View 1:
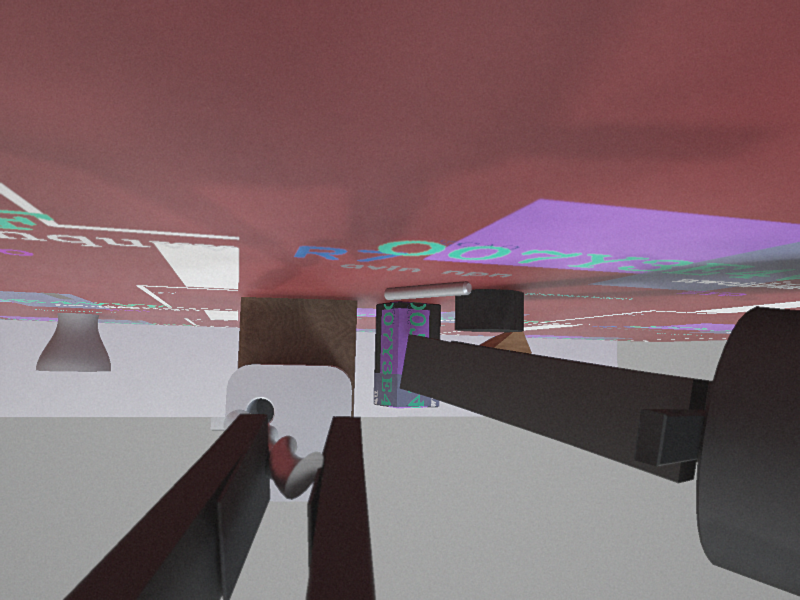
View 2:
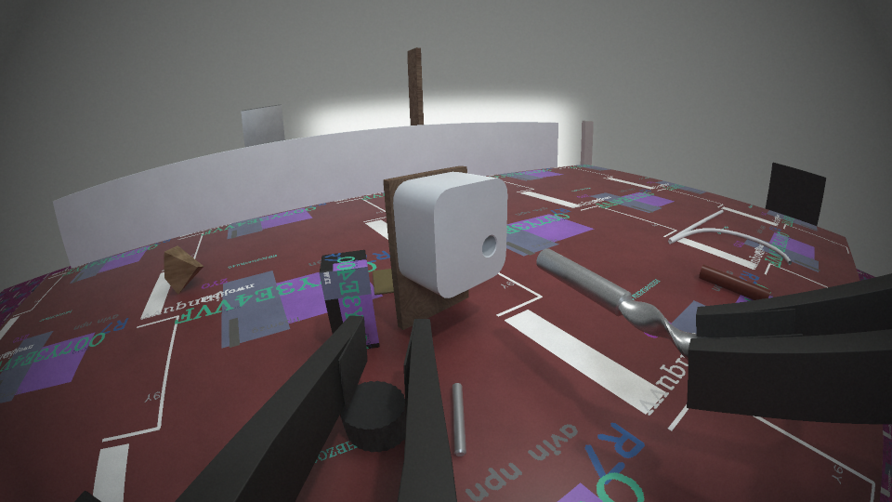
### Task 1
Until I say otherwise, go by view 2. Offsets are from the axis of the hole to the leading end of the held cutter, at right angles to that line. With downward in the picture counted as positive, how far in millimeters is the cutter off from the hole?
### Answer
-3.1 mm
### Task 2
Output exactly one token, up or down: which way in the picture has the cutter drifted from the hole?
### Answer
up
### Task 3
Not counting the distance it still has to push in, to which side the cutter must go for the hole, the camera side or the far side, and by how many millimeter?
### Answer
To the camera side, 2.4 mm.
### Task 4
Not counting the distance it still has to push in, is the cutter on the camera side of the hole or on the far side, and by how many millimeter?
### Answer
On the far side, 2.4 mm.
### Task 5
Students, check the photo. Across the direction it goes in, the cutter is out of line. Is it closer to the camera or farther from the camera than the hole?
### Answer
Farther
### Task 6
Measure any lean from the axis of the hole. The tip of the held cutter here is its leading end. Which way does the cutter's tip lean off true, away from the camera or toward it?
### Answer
Away
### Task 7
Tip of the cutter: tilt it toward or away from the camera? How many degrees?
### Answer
Toward, 14°
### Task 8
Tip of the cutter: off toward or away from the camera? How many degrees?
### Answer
Away, 14°
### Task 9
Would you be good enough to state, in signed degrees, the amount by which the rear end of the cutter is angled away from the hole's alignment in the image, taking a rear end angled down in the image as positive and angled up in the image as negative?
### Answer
+8°
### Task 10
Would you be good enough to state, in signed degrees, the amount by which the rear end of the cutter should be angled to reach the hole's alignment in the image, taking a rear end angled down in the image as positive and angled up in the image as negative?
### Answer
-8°
